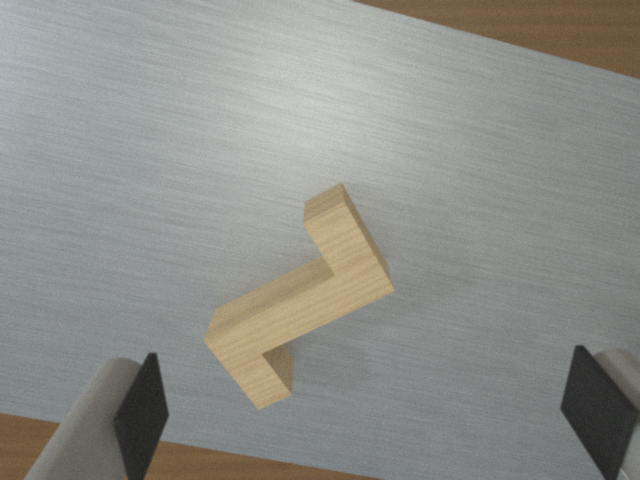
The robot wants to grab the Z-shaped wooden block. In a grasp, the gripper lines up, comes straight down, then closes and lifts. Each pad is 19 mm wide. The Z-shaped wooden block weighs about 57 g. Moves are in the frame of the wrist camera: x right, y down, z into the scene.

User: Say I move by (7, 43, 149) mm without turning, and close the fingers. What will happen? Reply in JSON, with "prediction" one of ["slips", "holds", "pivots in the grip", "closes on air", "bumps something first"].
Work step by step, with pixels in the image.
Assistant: Open fingertips: (265, 379) and (438, 376)
Their height above the table: 15 mm
Way in: a finger hits the Z-shaped wooden block at (263, 406).
Answer: {"prediction": "bumps something first"}
